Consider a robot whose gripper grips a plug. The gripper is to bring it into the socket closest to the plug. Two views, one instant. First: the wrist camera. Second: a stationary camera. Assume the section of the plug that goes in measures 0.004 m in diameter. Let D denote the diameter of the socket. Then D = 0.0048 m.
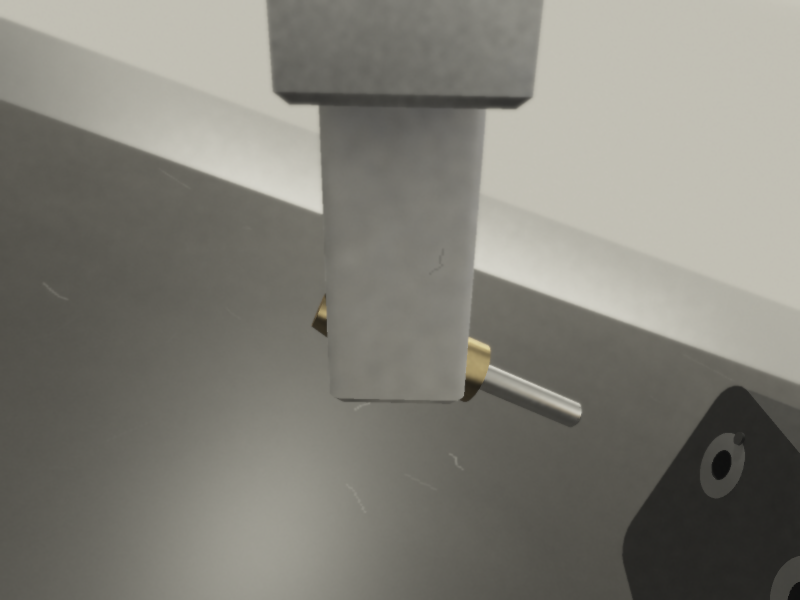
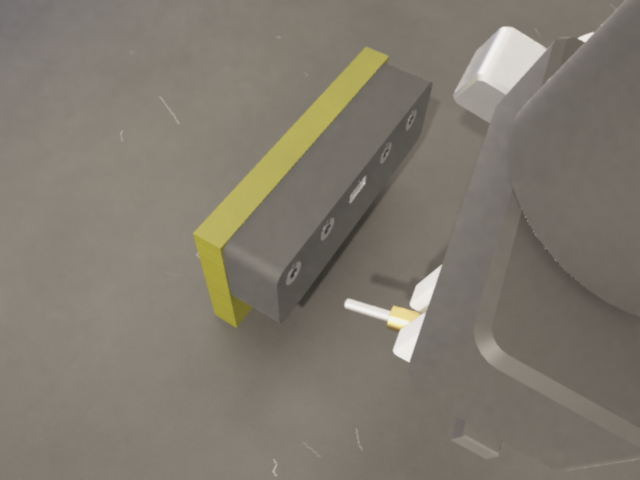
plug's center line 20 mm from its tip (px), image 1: (463, 367)
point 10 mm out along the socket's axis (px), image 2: (315, 285)
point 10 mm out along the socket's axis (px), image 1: (660, 440)
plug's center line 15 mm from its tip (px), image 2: (383, 314)
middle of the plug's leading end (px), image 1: (576, 416)

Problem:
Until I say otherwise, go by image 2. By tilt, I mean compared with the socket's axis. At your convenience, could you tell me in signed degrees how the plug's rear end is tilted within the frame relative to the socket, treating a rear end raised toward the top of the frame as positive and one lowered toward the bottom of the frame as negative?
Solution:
+12°

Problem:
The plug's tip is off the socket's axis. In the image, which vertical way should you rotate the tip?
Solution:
Up
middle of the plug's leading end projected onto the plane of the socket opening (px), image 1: (718, 472)
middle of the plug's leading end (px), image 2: (345, 302)
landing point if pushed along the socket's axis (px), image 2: (294, 274)
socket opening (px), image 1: (721, 465)

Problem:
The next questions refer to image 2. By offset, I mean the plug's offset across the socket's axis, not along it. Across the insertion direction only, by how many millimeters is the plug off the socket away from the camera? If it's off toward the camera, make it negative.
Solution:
+1.3 mm

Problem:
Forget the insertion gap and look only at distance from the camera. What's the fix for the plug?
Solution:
Move it toward the camera.
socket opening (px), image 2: (293, 273)

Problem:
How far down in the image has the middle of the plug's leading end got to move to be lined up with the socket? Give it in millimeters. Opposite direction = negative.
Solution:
-0.2
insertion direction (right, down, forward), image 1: [0.93, 0.37, -0.03]
